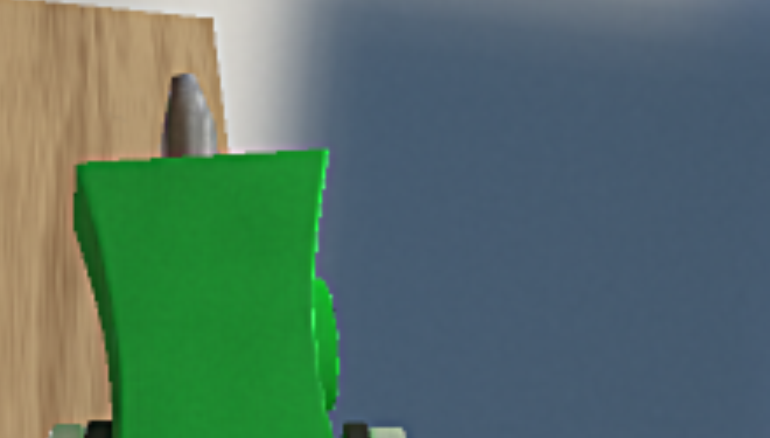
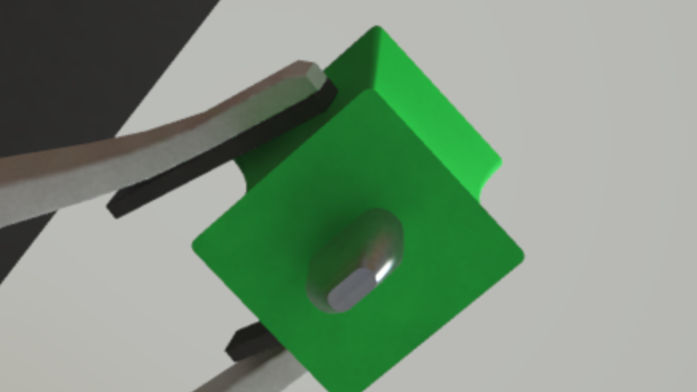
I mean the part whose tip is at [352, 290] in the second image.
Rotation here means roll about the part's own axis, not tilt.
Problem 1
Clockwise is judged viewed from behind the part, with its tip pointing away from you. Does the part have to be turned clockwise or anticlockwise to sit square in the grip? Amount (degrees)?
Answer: Anticlockwise, 6°

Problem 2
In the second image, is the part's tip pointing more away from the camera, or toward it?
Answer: Toward
